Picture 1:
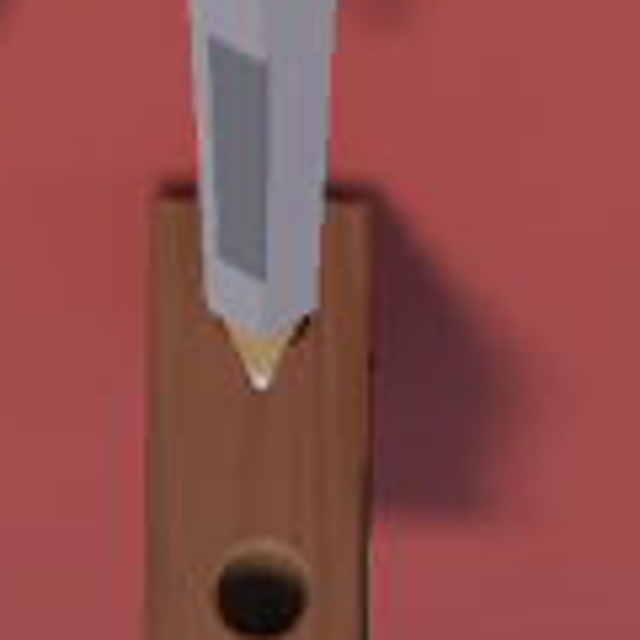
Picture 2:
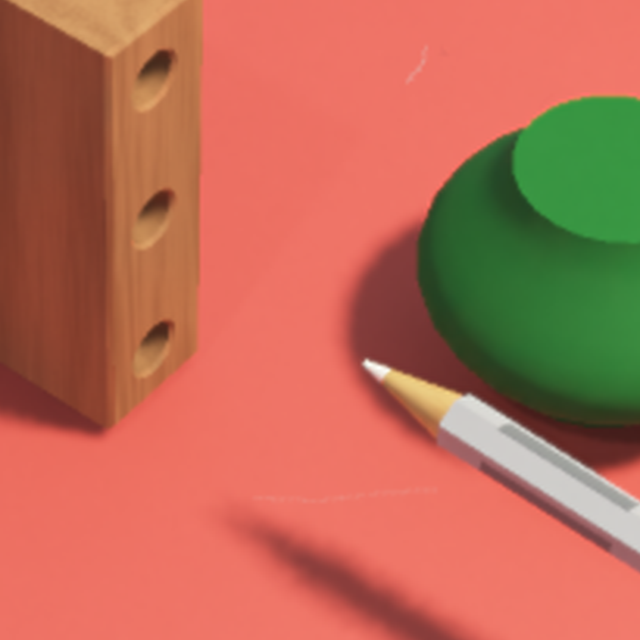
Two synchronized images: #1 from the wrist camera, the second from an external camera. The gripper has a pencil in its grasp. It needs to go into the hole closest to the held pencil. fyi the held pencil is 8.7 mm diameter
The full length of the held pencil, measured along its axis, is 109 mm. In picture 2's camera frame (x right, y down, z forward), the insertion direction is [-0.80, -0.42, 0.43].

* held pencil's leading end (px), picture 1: [261, 383]
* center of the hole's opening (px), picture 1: [261, 591]
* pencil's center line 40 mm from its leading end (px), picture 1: [262, 67]
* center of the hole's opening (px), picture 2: [154, 219]
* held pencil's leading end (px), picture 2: [364, 363]
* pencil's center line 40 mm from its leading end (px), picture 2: [584, 502]
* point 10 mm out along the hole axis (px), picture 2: [204, 249]
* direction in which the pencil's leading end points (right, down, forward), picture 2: [-0.80, -0.45, 0.41]
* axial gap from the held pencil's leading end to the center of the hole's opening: 41 mm
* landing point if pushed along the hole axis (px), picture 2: [154, 238]
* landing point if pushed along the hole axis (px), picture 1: [262, 549]

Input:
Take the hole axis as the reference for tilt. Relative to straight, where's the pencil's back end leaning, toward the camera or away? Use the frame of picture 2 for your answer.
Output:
It's leaning away from the camera.

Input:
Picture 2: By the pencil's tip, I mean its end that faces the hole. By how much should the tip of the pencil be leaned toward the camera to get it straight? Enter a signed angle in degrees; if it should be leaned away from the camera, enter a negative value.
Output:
-2°

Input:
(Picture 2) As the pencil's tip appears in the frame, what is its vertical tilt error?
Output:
Tip tilted up

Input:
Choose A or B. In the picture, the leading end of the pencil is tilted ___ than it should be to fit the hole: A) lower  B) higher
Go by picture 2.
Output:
B

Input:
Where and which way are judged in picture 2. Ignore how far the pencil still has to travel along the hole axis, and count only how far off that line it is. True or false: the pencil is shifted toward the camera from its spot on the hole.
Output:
False

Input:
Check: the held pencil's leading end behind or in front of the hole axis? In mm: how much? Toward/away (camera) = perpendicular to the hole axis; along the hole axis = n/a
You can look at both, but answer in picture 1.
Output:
behind, 4 mm

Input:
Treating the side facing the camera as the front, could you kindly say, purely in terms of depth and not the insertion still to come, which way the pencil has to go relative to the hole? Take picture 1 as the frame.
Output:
Toward the front
